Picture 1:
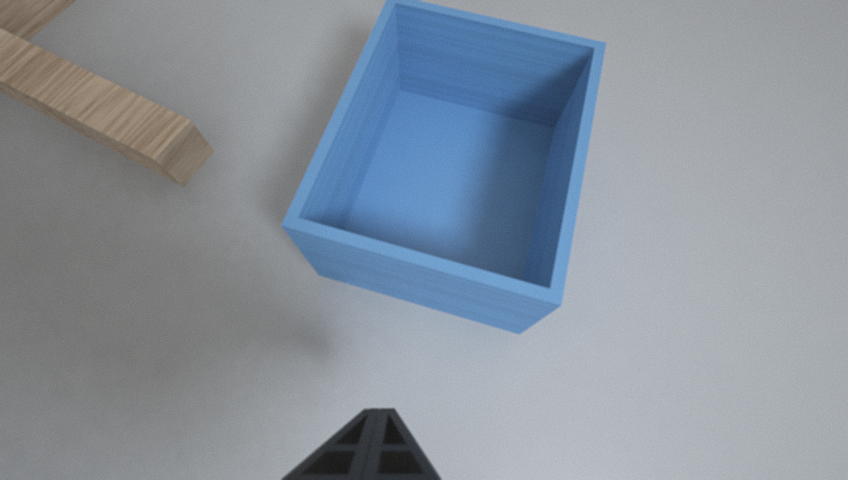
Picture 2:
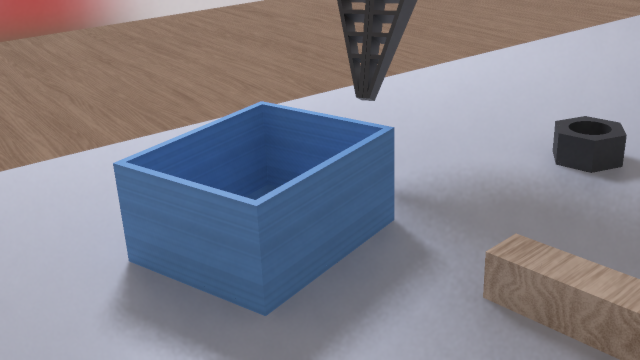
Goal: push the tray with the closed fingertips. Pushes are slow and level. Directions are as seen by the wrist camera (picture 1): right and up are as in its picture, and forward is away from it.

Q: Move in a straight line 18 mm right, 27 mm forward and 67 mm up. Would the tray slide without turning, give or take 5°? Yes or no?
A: Yes

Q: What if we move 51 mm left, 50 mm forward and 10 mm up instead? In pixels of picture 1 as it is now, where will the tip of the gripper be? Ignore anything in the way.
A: [261, 345]
